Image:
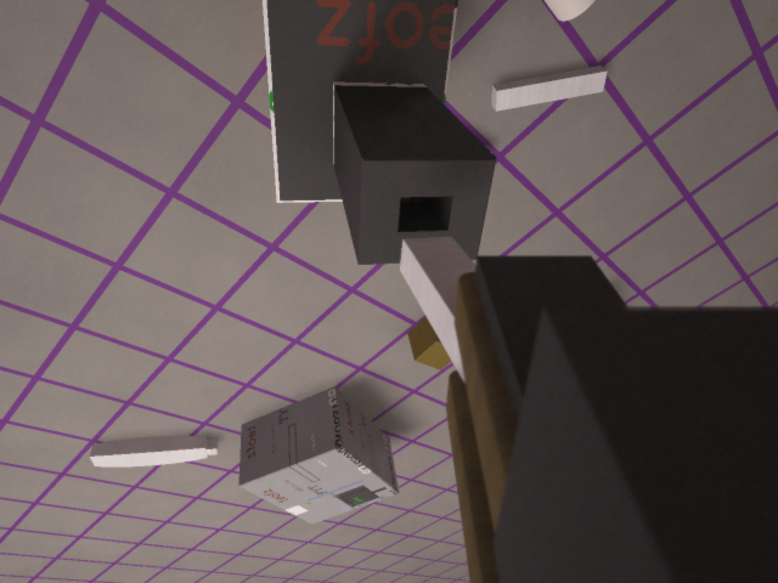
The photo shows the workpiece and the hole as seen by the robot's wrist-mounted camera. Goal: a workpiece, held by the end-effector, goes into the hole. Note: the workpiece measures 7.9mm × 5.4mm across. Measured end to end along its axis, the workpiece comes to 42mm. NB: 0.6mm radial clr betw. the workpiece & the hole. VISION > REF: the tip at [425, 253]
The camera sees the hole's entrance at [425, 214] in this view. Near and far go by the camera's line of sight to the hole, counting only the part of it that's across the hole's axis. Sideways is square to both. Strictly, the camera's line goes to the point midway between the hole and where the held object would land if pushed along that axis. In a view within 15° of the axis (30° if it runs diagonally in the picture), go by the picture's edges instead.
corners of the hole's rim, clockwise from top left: [400, 197], [453, 196], [448, 230], [397, 232]
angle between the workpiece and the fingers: 15°
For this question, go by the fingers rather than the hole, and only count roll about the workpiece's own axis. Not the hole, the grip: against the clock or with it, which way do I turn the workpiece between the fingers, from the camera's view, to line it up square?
against
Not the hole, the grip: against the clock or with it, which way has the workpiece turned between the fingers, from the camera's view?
with
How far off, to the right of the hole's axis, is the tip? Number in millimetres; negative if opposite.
-3
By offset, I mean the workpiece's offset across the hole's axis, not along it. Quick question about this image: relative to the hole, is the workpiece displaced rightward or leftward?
It's displaced leftward.
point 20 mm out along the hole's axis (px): [459, 279]
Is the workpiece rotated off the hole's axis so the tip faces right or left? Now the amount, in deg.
left, 6°
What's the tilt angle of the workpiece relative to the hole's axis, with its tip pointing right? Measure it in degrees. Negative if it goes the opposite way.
-6
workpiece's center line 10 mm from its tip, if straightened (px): [442, 290]
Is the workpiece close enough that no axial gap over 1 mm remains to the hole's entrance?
no
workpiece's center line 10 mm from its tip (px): [448, 286]
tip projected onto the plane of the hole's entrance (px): [412, 225]
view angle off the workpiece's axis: 34°
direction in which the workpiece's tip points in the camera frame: [-0.26, -0.53, 0.81]
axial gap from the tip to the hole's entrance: 9 mm
